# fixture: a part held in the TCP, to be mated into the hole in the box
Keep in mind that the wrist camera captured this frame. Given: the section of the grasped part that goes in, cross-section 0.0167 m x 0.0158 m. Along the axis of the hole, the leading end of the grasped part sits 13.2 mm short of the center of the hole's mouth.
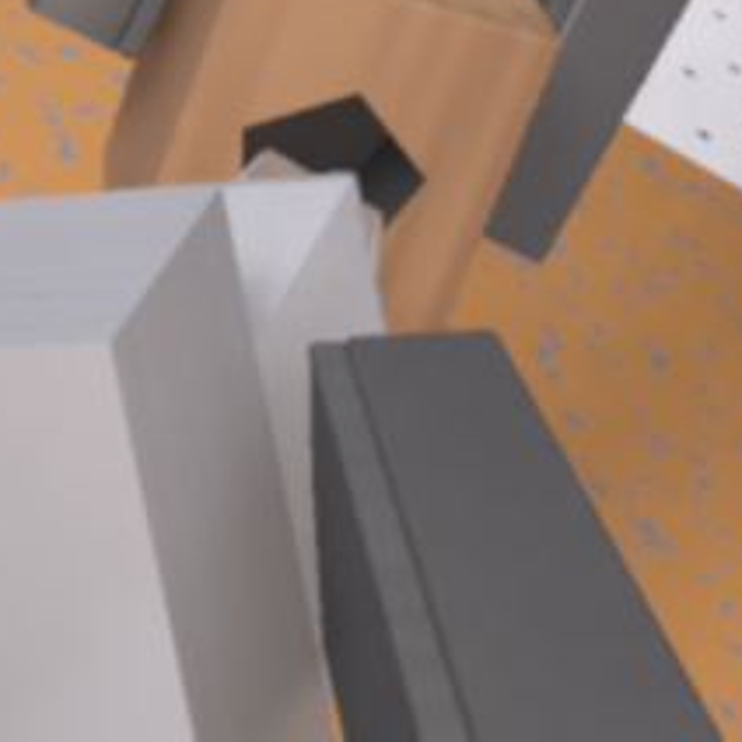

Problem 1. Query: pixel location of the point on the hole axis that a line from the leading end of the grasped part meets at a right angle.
(347, 265)
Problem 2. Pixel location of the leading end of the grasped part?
(290, 249)
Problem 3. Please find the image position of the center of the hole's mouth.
(324, 181)
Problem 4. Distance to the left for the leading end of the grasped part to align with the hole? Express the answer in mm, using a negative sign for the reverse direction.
-4
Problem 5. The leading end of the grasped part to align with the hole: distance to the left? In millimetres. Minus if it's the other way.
-4
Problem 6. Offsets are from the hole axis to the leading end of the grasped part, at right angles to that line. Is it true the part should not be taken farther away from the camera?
No
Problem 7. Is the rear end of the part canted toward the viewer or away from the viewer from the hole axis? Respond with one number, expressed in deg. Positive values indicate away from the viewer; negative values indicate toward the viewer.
-11.8
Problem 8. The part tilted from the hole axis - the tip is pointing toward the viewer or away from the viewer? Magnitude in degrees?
11.8° away
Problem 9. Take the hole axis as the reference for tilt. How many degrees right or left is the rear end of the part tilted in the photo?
18.0° left.
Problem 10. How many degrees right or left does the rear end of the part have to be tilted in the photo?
18.0° right.
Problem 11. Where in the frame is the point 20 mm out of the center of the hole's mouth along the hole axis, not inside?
(360, 314)
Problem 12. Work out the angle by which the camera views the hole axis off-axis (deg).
30.9
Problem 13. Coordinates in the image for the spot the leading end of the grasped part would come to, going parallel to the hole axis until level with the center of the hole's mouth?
(272, 166)
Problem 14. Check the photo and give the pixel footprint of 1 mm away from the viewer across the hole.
10.1
